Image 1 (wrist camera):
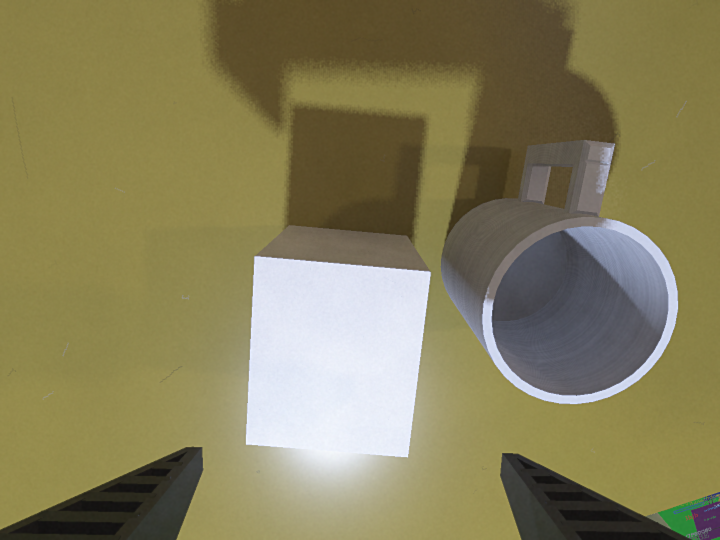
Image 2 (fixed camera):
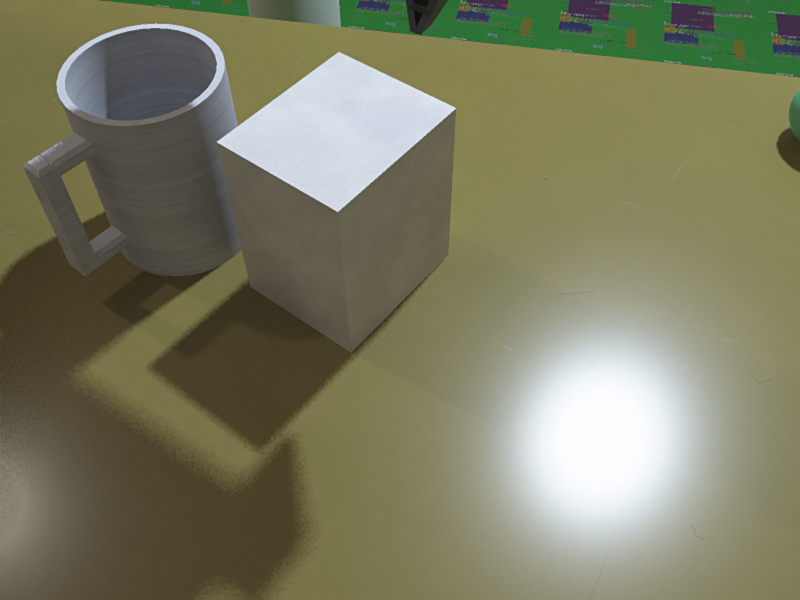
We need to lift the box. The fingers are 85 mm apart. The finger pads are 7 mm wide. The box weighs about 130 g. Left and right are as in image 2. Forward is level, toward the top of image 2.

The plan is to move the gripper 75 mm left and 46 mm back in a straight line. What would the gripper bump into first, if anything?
Nothing
